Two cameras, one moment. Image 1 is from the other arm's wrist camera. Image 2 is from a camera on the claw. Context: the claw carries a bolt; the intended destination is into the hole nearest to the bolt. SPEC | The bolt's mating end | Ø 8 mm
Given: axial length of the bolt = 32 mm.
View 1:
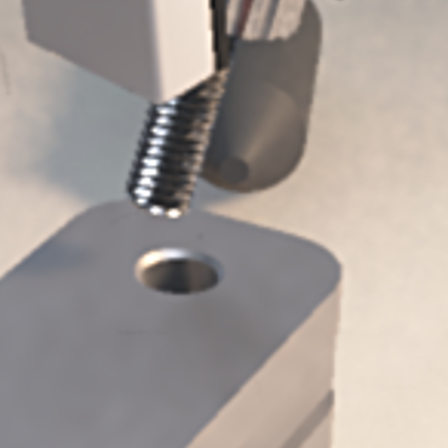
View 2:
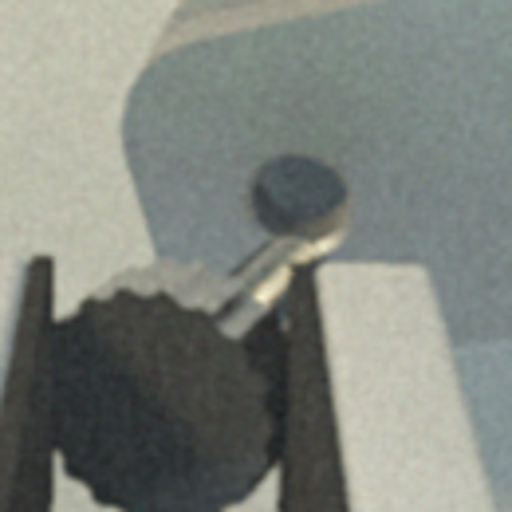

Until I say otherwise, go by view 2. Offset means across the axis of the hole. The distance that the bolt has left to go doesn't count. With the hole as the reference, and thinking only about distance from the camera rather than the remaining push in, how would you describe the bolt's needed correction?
Closer to the camera
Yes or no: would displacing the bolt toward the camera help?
Yes
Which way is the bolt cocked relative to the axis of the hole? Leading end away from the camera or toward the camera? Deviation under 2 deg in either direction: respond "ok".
Away
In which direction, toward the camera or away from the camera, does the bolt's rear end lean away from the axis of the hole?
Toward
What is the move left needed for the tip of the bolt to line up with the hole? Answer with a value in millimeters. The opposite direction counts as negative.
1.0
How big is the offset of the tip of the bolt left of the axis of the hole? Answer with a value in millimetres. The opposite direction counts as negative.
-1.0
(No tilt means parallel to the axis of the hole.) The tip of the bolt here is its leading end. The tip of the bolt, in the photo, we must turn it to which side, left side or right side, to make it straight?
left
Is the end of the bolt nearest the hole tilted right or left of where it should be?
right
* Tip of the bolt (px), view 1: (156, 202)
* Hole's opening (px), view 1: (179, 271)
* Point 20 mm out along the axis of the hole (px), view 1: (183, 115)
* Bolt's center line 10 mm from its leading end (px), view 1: (179, 123)
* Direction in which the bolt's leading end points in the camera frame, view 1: [-0.26, 0.90, 0.35]
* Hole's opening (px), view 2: (299, 204)
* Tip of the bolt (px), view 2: (293, 277)
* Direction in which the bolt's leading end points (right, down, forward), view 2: [0.38, -0.29, 0.88]
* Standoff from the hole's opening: 7.8 mm
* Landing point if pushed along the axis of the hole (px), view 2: (302, 240)
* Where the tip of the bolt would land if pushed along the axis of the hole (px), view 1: (155, 261)
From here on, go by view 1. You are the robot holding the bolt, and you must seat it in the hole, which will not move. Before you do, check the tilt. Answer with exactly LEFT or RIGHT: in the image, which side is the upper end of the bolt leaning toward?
RIGHT
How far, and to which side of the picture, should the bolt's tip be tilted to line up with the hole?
14° to the right
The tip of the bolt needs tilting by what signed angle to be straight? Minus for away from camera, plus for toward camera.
-6°
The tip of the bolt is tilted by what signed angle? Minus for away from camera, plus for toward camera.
+6°
